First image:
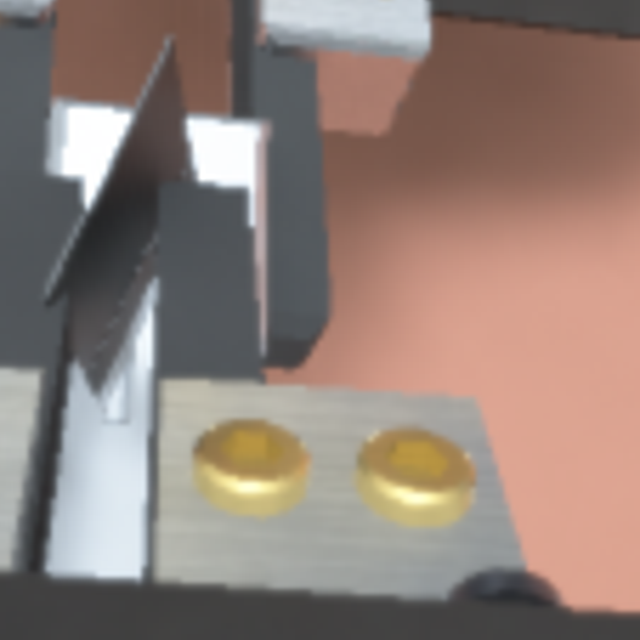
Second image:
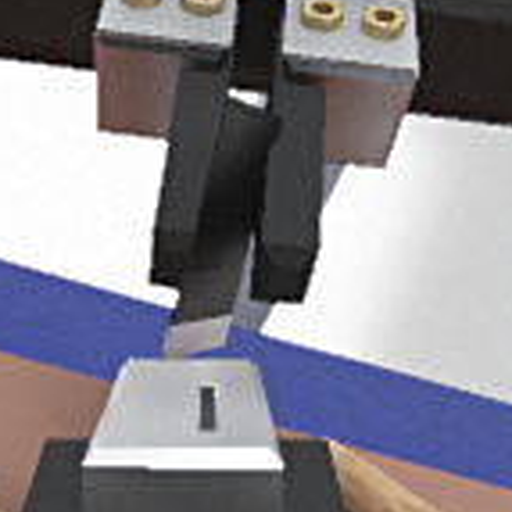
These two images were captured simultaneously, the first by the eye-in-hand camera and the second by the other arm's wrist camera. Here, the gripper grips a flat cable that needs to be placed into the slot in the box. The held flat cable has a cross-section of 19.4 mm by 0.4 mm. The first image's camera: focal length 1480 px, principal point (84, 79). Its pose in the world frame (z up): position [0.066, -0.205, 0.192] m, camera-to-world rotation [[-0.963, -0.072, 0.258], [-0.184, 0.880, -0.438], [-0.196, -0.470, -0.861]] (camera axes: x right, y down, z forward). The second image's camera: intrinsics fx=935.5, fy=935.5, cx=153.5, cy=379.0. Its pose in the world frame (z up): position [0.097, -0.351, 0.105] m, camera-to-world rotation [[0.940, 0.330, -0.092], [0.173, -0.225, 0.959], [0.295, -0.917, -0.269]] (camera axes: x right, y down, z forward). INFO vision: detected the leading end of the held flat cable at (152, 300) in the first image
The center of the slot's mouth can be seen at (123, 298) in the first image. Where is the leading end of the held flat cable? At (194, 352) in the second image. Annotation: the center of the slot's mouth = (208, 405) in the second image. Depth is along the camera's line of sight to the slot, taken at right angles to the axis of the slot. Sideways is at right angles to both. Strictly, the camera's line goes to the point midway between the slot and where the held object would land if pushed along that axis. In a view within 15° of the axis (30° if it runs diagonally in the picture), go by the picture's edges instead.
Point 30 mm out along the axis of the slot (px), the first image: (186, 169)
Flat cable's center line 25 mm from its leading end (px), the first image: (116, 184)
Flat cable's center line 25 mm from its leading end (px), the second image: (250, 139)
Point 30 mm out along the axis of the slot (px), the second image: (208, 142)
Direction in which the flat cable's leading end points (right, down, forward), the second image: [-0.24, 0.94, 0.24]
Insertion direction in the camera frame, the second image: [0.01, 0.97, 0.23]
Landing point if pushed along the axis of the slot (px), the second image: (194, 401)
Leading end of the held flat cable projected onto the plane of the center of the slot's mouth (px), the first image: (141, 320)
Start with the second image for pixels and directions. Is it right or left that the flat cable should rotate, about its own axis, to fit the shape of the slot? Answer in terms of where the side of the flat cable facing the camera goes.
Right
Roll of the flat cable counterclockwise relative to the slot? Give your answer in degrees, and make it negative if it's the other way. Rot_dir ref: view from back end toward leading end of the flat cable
-21.5
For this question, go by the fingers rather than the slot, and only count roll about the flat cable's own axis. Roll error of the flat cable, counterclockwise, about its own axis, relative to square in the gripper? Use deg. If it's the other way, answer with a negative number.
-21.5
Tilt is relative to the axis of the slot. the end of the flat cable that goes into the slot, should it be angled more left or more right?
right
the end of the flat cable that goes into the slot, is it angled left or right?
left
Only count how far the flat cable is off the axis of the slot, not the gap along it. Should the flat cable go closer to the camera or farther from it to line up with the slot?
Closer
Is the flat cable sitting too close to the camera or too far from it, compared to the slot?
Too far
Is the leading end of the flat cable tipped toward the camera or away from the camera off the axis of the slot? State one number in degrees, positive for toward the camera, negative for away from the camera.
-0.2
